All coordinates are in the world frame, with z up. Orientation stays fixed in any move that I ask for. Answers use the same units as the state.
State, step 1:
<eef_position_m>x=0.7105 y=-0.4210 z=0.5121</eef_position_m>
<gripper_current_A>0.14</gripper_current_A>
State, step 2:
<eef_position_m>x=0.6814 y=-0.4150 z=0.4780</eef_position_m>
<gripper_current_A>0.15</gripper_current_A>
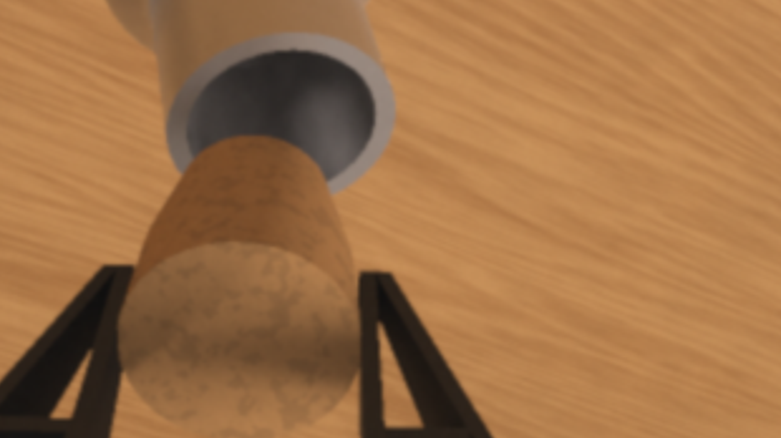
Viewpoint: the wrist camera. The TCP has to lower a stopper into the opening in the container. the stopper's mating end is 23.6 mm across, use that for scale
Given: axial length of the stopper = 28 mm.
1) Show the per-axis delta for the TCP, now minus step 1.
x=-0.0291 y=0.0060 z=-0.0341
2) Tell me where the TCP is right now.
x=0.6814 y=-0.4150 z=0.4780
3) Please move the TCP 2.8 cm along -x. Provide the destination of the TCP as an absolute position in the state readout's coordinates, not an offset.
x=0.6534 y=-0.4150 z=0.4780
